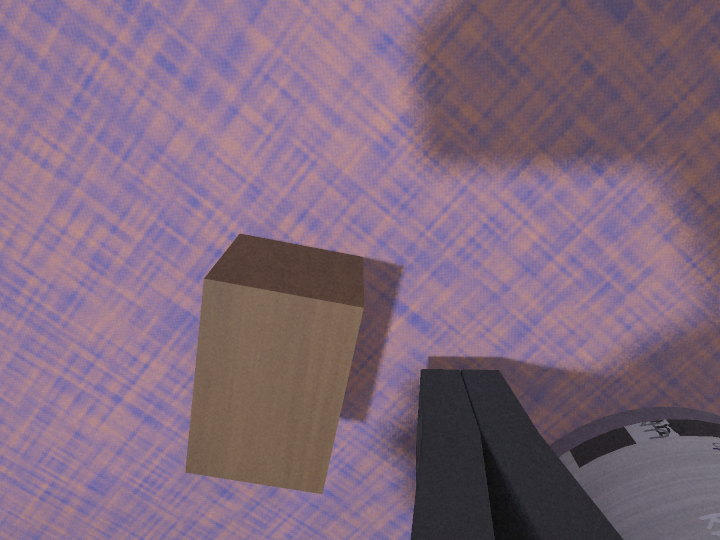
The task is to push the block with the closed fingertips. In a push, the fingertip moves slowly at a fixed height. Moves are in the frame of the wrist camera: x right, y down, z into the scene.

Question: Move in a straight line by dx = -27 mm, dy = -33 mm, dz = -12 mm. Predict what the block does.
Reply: It slides, and turns counterclockwise by about 30° (seen from above).

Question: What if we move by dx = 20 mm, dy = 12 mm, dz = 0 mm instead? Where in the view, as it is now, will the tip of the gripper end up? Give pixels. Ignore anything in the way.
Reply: (543, 460)
